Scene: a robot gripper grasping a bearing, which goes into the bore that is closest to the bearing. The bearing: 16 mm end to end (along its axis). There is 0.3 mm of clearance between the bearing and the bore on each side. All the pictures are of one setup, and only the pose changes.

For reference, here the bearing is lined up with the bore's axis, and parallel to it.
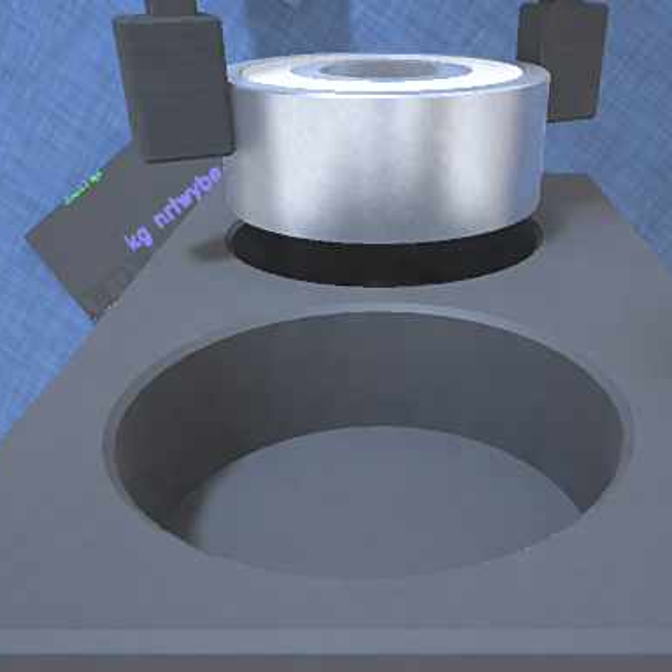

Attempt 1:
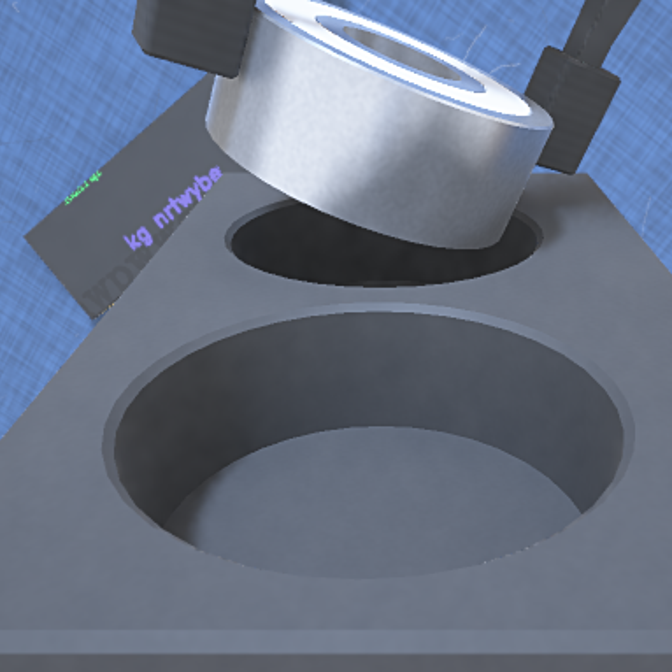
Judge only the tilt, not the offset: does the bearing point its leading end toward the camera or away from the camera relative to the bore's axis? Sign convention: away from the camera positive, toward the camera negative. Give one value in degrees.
3

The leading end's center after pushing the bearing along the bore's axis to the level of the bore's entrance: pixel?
[362, 228]

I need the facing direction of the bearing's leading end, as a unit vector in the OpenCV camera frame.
[-0.36, 0.78, 0.51]

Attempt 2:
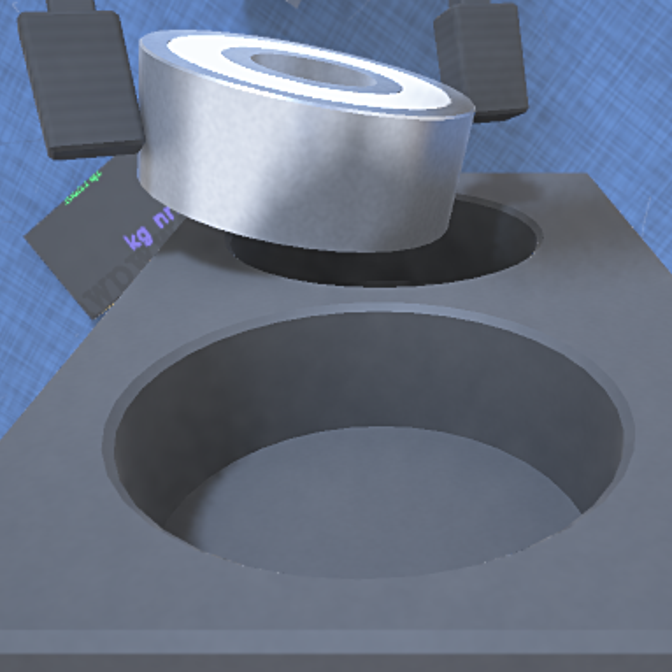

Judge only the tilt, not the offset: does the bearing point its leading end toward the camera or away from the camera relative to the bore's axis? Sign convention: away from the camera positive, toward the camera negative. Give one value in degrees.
2

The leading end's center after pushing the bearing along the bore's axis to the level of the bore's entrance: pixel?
[301, 228]

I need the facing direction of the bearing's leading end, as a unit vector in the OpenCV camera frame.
[-0.20, 0.83, 0.52]

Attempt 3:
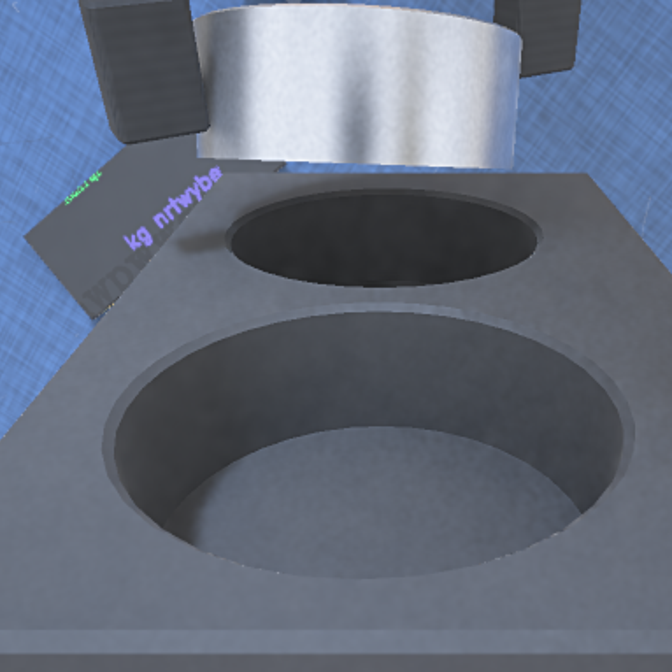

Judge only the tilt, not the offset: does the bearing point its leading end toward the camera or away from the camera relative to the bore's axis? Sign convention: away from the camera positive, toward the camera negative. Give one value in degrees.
-13

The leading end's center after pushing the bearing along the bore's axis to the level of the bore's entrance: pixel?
[359, 226]

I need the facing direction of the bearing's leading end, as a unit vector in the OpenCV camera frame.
[-0.03, 0.95, 0.32]
